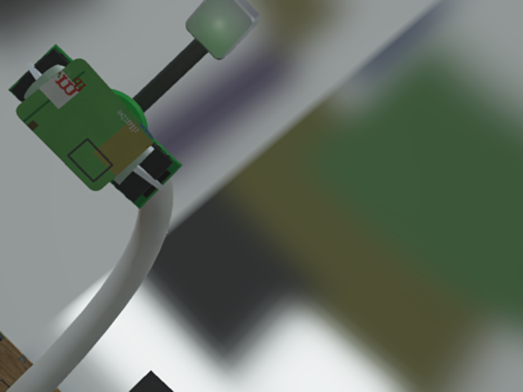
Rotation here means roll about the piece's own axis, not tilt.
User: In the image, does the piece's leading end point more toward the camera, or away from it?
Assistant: Toward

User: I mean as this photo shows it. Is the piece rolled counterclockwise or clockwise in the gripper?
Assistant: Clockwise

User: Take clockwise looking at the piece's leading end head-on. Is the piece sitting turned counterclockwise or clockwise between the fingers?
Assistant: Clockwise
